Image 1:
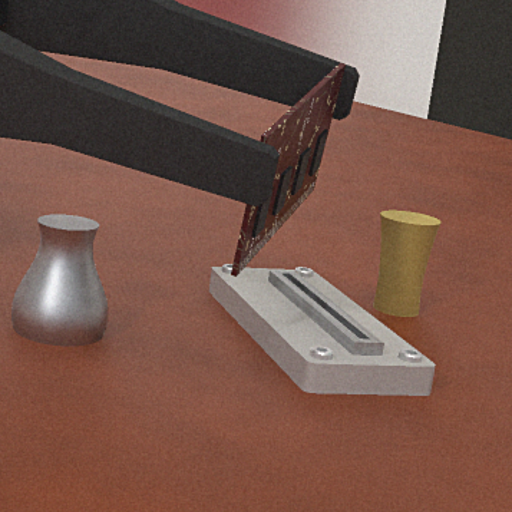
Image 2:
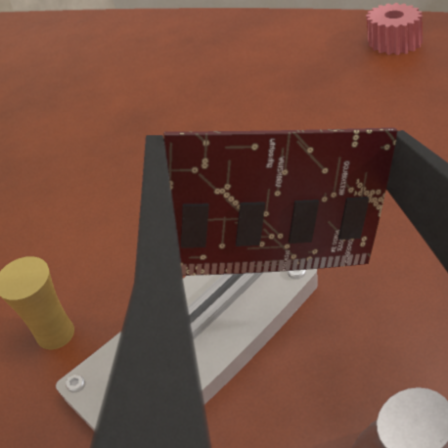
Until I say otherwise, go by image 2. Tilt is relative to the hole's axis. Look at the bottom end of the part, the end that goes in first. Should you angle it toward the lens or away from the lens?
away
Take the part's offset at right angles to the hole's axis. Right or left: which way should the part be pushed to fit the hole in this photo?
It should be pushed to the left.
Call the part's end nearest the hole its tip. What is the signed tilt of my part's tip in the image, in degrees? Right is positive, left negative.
-15°
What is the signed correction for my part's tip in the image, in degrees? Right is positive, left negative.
15°
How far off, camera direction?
10 mm too close to the camera.
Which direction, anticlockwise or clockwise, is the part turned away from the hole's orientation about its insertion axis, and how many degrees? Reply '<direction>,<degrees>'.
clockwise,39
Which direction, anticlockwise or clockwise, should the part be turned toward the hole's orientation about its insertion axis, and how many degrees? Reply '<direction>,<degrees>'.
anticlockwise,39
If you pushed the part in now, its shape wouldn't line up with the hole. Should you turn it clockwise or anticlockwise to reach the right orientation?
Turn it anticlockwise.
